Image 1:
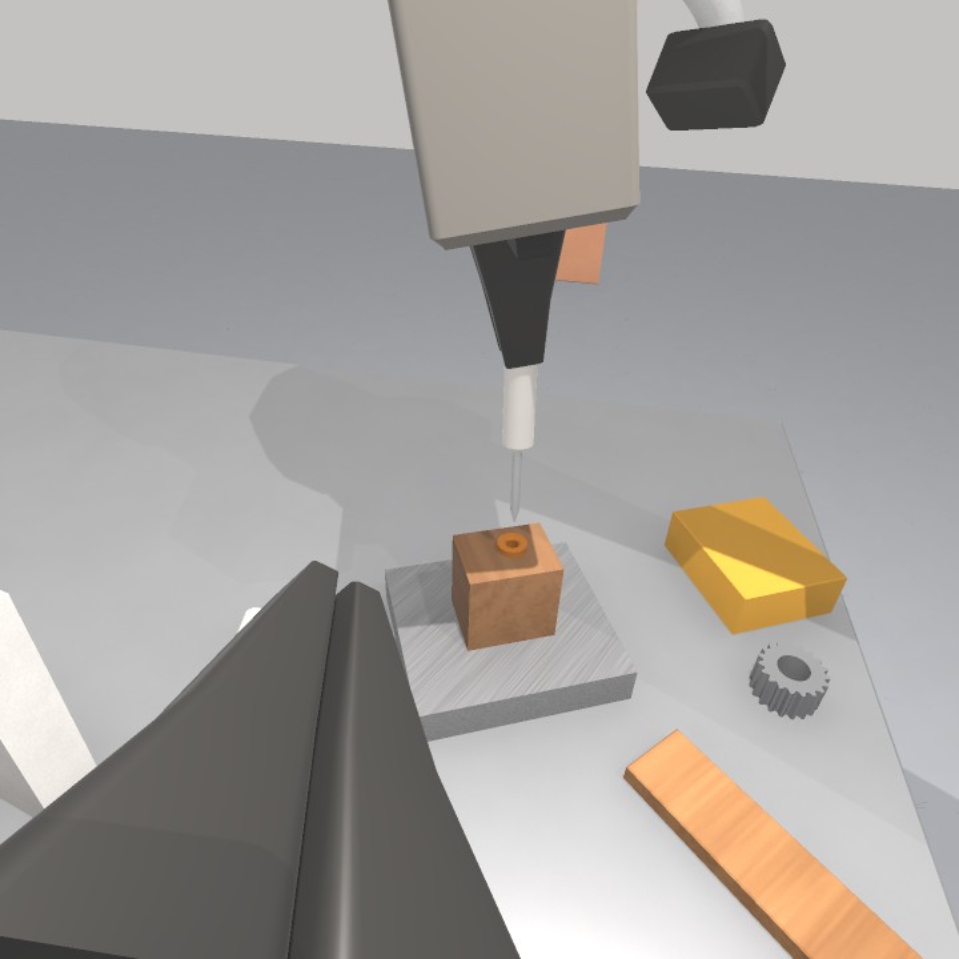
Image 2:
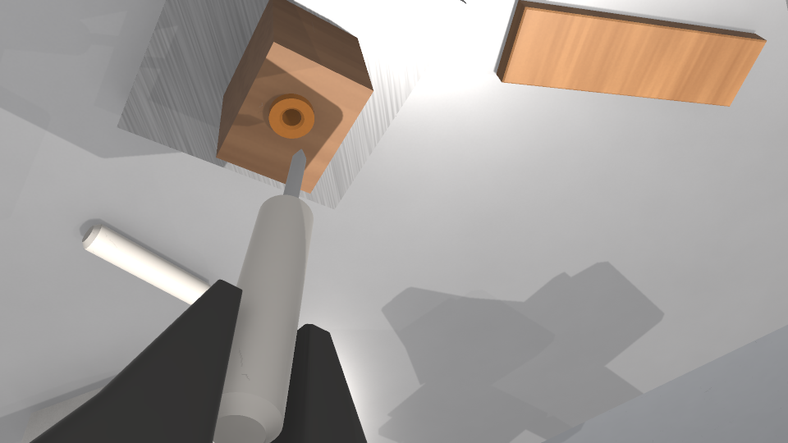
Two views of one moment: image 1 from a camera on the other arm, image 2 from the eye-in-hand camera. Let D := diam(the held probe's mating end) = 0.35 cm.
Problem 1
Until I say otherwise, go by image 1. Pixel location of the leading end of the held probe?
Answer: [514, 521]
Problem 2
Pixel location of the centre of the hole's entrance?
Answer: [512, 542]
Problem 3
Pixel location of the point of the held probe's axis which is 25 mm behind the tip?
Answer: [516, 462]
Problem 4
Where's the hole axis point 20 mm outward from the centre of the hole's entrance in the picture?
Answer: [515, 502]
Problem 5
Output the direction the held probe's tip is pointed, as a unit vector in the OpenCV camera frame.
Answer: [-0.01, 0.90, 0.44]
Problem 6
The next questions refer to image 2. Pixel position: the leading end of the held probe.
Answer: [301, 150]
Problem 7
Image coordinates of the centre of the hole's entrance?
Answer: [291, 118]
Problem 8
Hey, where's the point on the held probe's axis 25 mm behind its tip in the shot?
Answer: [290, 199]
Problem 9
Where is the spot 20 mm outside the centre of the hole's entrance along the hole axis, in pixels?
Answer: [294, 159]
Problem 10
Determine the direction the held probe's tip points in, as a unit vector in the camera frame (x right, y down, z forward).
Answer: [-0.03, -0.54, 0.84]
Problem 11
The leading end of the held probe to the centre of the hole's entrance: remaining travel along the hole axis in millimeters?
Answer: 12.8 mm
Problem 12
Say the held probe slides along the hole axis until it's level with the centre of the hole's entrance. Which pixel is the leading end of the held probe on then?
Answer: [299, 125]
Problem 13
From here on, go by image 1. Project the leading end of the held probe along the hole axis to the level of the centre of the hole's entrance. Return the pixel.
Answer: [512, 546]
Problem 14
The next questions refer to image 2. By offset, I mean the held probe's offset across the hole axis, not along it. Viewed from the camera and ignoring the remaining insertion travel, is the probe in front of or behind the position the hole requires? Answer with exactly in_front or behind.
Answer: behind
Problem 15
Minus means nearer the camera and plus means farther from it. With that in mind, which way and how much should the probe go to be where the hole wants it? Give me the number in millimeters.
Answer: -2.0 mm
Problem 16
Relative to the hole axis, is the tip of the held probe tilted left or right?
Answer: right
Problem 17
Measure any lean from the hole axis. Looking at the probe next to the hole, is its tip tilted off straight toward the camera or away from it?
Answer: Its tip is tilted off away from the camera.
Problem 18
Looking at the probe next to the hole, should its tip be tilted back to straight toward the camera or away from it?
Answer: Its tip should be tilted back toward the camera.
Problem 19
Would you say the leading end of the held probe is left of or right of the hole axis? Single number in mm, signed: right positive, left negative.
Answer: +1.8
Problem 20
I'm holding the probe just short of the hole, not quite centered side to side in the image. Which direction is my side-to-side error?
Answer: Rightward.
